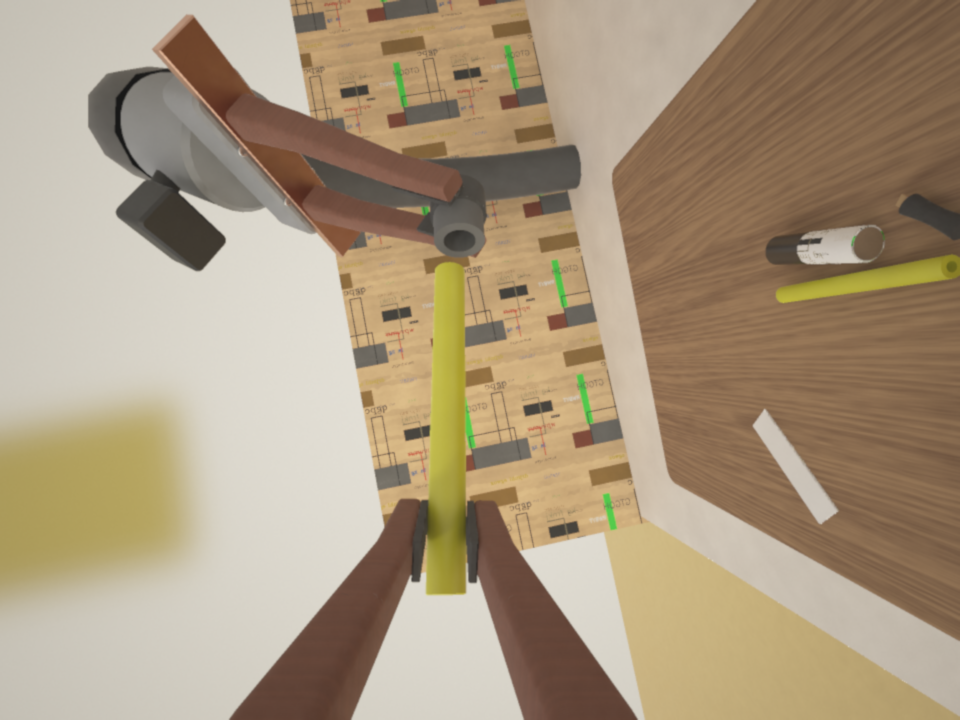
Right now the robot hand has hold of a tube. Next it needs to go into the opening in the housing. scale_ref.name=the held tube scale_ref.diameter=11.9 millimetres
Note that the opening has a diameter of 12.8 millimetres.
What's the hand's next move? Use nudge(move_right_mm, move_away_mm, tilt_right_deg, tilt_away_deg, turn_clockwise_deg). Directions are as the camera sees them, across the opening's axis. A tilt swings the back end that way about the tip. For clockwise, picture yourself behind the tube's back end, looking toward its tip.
nudge(4.4, -6.7, 2, 0, 0)
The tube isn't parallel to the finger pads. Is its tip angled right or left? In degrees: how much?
Left, 2°
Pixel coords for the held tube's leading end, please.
(449, 271)
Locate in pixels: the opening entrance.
(459, 241)
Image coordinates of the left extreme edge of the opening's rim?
(443, 241)
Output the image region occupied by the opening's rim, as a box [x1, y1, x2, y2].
[443, 229, 475, 251]
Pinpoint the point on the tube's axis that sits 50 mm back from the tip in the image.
(448, 387)
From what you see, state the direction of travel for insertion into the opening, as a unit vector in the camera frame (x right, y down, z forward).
[-0.06, -0.90, 0.44]
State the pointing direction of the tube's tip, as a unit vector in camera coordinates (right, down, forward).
[-0.02, -0.90, 0.44]
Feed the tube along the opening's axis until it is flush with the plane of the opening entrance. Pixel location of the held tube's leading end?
(449, 252)
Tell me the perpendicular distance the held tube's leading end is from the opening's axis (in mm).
8 mm
